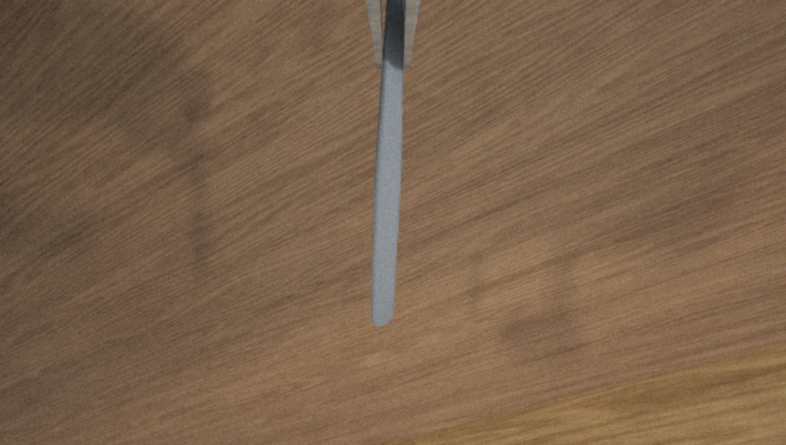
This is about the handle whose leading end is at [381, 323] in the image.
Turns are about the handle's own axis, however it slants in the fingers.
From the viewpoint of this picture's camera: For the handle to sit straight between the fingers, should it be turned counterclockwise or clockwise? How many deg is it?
26° clockwise
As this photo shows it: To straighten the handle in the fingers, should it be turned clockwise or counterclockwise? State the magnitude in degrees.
26° clockwise
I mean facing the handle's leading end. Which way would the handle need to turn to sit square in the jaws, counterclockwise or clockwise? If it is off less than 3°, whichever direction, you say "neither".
counterclockwise
